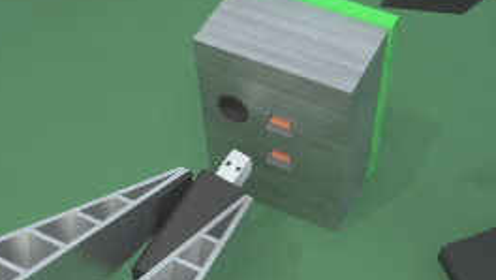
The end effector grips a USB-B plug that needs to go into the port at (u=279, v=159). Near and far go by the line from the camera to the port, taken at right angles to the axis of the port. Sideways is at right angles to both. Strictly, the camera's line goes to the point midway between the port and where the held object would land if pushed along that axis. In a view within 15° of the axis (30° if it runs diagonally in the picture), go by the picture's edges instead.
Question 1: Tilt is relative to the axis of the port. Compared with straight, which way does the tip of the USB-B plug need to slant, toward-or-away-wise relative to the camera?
Away from the camera

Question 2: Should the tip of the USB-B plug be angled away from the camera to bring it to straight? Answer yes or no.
yes

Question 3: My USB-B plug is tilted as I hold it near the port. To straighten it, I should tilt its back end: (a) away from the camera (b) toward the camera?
b

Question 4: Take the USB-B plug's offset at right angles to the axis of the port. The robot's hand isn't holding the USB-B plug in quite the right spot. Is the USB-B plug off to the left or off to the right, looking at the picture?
It's off to the left.

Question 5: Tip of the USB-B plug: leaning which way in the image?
Right

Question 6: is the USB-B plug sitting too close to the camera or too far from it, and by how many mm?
too close to the camera, 4.0 mm
